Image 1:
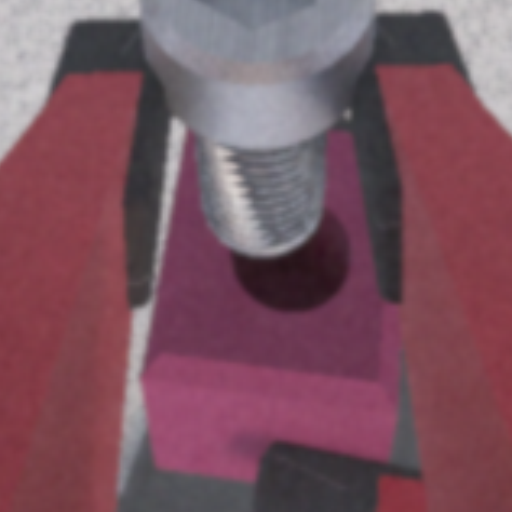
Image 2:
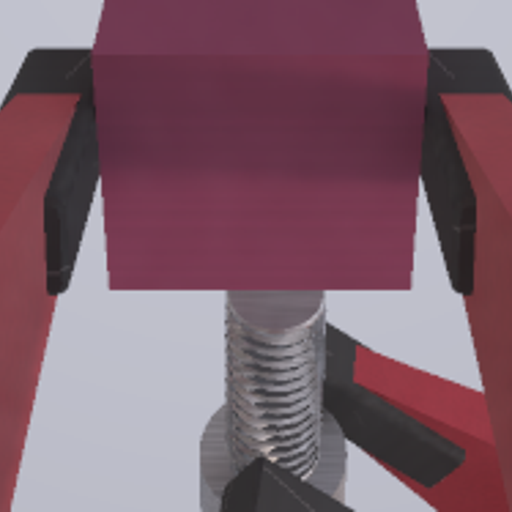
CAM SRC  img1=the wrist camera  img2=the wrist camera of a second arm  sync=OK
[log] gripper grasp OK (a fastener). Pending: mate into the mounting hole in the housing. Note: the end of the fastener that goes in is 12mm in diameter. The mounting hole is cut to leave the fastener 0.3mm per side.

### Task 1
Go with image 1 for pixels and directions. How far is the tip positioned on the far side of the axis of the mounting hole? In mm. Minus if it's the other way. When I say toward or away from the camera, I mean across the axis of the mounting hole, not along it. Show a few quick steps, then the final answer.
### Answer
Image 1: tip at [262, 199], mounting hole at [291, 252]
Image 2: tip at [276, 291], mounting hole at [267, 219]
Let g be the gap along the axis, d the offset away from image 1's camera, and s the offset to the right in image 1
s ≈ -2.9 mm
In image 1 it looks 4.7 mm out along the axis: 0.41 g + 0.91 d + 0.02 s = 4.7
In image 2 it looks 7.9 mm out along the axis: 0.74 g - 0.07 d + 0.67 s = 7.9
Solving: g = 13.2 mm, d = -0.7 mm
=> -0.7
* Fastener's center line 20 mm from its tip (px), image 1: [259, 89]
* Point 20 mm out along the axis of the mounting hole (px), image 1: [293, 159]
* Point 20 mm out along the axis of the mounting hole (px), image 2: [267, 353]
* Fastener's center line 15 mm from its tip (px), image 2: [274, 383]
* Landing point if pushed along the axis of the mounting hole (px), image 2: [276, 202]
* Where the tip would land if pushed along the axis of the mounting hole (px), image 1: [263, 258]
